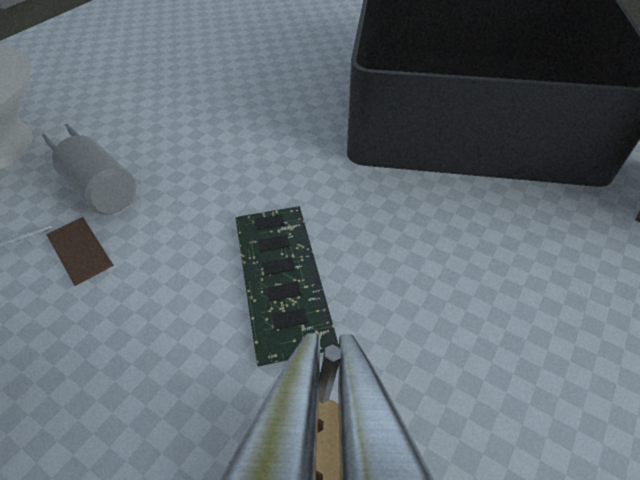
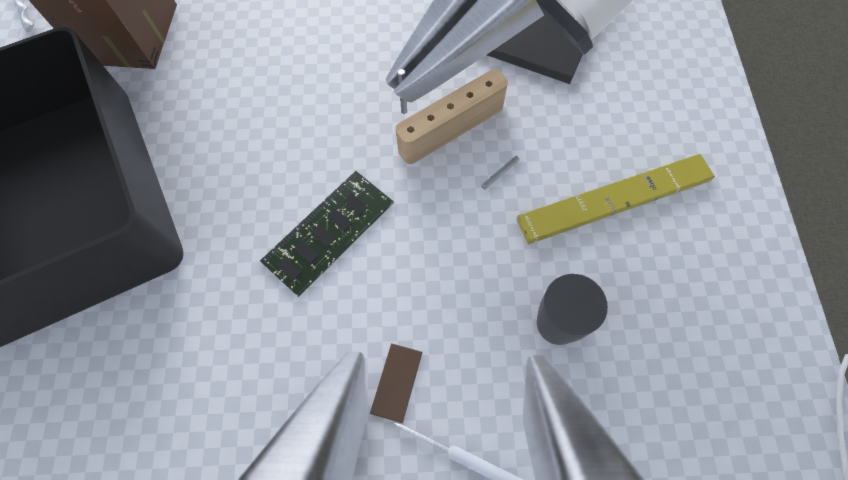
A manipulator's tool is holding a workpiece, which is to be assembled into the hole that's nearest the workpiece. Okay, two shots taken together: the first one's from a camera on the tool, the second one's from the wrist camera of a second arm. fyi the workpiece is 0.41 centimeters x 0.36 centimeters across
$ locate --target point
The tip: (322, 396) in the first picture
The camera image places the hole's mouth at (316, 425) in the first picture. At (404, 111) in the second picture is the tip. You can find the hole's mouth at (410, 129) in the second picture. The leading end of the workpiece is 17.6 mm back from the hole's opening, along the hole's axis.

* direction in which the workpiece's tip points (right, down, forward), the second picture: [0.00, 0.47, 0.88]
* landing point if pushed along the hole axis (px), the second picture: (405, 129)
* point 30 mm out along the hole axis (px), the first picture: (314, 386)
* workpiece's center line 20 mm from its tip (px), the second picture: (402, 86)
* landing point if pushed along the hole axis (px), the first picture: (322, 417)
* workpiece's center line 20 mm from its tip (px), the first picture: (328, 370)
